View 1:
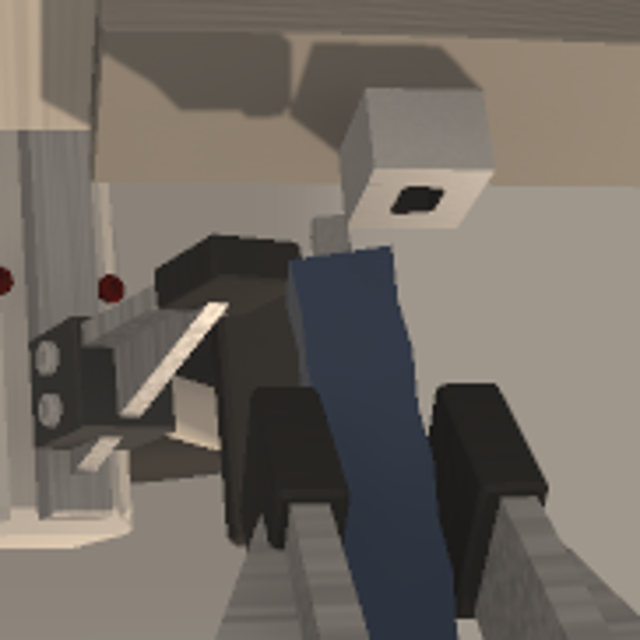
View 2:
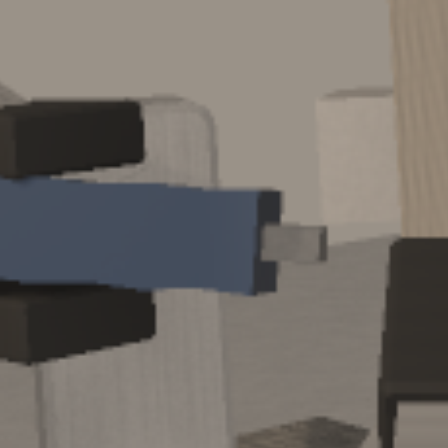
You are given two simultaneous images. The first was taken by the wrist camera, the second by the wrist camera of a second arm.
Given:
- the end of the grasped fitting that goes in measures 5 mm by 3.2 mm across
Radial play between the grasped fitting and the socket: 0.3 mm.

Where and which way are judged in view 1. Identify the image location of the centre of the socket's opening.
x=417, y=200

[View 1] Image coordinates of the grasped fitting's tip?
x=327, y=225

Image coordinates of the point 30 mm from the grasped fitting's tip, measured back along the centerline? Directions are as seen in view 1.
x=384, y=548

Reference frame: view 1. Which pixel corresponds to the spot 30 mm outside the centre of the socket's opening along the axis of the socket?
x=450, y=533

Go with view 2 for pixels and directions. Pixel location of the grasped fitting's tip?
x=323, y=244

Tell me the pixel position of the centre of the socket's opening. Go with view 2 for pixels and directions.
x=331, y=154

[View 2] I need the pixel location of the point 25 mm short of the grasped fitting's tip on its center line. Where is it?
x=45, y=228

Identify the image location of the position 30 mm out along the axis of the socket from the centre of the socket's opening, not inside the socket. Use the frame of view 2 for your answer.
x=7, y=169

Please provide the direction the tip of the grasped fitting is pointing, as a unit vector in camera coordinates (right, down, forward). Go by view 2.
[1.00, 0.05, -0.08]

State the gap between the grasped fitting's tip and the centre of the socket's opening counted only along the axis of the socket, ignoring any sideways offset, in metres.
0.0003 m

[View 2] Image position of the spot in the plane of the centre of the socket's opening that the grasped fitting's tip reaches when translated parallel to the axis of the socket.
x=327, y=244

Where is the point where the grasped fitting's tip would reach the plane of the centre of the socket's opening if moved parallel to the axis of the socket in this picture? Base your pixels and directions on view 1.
x=327, y=221

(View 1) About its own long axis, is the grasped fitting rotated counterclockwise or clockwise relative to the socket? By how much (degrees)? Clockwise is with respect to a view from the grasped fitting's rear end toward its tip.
Hard to tell from this view: somewhere between 19 degrees clockwise and 12 degrees counterclockwise. I'd look again from closer, or from another side.

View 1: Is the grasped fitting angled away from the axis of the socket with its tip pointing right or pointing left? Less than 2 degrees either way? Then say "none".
Left

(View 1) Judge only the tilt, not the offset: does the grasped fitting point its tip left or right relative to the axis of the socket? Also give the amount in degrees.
Left, 5 degrees

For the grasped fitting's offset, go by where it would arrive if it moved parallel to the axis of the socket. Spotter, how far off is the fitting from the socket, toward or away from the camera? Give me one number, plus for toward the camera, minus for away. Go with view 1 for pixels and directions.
-2.7 mm

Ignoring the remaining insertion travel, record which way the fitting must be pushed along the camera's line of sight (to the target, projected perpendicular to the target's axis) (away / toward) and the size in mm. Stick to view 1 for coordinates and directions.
Toward, 2.7 mm

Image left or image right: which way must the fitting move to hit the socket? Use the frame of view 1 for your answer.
Image right

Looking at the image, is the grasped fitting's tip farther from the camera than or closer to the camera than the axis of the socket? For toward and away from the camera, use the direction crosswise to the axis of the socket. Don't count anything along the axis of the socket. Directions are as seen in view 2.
Closer

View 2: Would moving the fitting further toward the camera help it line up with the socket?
No
